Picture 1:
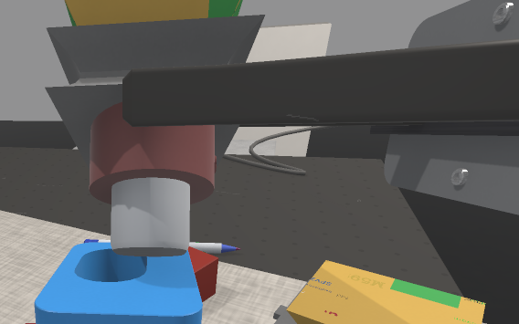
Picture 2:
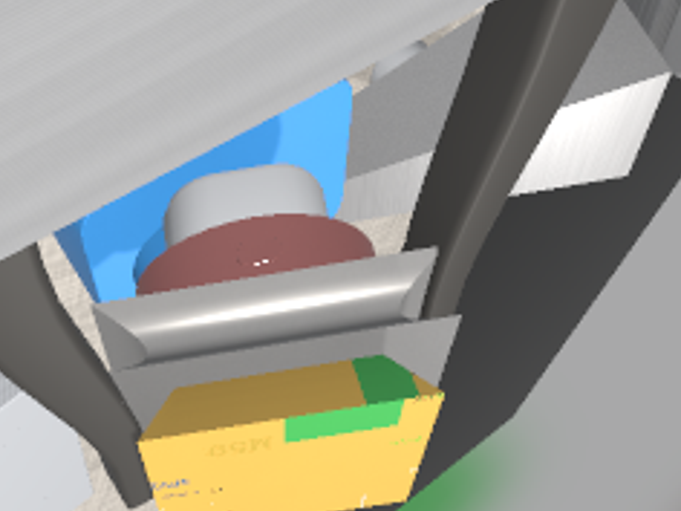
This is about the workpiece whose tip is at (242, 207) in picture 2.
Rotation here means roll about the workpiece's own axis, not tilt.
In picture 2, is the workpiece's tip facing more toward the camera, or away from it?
Away
